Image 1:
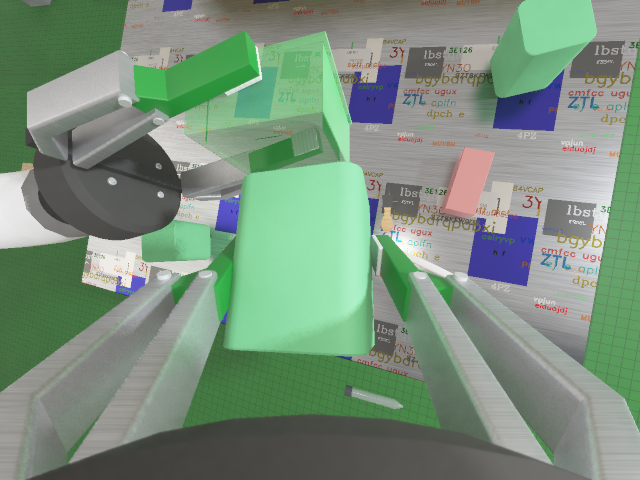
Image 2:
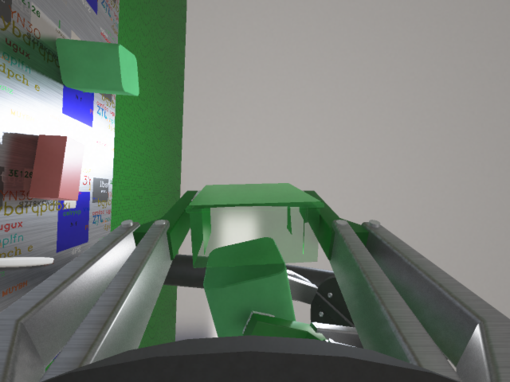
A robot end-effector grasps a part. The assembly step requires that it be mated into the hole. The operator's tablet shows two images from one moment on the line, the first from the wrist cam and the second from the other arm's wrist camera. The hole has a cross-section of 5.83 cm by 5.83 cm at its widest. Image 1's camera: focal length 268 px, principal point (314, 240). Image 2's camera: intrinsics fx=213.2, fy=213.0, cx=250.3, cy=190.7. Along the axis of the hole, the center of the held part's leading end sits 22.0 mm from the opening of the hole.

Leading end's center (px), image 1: (311, 195)
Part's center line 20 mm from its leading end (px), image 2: (248, 280)
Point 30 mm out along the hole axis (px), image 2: (252, 280)
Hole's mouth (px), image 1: (279, 155)
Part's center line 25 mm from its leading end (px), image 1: (310, 240)
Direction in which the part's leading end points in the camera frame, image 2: [-0.19, -0.96, -0.22]
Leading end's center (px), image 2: (242, 258)
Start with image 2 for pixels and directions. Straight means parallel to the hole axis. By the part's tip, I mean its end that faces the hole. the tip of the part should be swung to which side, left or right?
right
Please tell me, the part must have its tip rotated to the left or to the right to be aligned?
To the right.
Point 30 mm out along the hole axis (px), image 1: (278, 209)
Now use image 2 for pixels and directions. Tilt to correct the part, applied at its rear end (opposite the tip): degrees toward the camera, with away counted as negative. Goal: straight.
2°
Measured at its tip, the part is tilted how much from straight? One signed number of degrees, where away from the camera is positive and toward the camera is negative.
-2°
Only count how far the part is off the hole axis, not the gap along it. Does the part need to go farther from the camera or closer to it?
Closer to the camera, by 16.3 mm.
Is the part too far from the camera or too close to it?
Too far from the camera, by 16.3 mm.
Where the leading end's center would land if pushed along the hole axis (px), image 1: (312, 156)
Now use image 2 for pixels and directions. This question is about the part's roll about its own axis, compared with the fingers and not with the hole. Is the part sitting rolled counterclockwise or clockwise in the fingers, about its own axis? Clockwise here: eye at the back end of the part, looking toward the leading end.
Counterclockwise
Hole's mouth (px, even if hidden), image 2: (251, 240)
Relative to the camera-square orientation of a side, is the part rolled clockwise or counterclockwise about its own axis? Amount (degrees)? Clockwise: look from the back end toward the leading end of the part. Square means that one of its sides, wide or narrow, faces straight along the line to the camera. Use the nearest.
Counterclockwise, 3°
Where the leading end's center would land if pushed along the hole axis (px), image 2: (242, 231)
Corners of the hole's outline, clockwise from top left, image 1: (196, 137), (316, 117), (342, 169), (257, 177)
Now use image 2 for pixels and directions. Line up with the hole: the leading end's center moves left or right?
Right
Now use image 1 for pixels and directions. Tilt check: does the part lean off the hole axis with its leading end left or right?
Right
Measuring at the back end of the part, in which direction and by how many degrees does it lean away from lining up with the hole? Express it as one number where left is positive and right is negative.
+2°
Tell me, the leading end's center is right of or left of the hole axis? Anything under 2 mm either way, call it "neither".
Right
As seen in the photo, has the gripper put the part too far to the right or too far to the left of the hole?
It has put it too far to the right.
